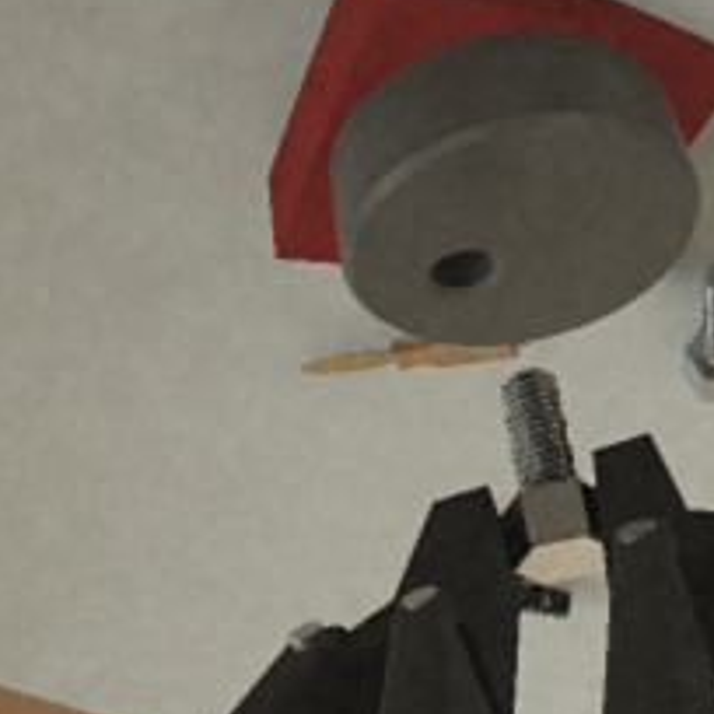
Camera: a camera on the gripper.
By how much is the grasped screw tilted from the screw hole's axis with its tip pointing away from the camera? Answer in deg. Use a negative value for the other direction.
4
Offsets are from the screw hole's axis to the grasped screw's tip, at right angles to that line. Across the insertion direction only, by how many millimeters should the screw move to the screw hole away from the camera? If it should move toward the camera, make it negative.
-5 mm
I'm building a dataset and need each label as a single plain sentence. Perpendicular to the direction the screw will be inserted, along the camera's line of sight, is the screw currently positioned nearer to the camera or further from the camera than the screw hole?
It is positioned further from the camera.
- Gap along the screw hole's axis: 21 mm
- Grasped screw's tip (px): (528, 384)
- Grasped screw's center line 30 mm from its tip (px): (561, 542)
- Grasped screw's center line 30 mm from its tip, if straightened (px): (567, 547)
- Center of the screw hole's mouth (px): (464, 275)
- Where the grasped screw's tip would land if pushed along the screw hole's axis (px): (504, 282)
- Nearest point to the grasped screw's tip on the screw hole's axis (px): (486, 378)
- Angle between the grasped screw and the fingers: 43°
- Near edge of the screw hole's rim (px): (459, 256)
